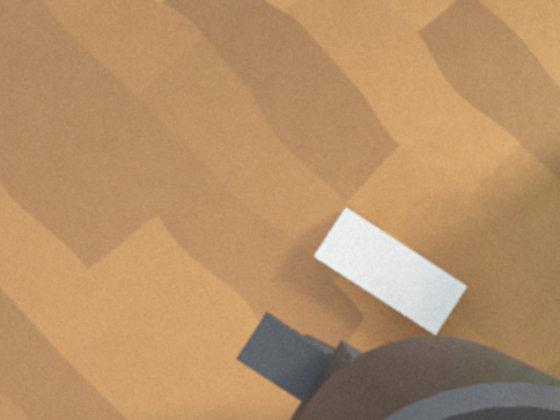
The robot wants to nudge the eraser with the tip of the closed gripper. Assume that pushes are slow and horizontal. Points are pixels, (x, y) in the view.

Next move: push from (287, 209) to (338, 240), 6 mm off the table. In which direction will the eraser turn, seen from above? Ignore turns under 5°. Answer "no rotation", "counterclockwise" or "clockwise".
no rotation
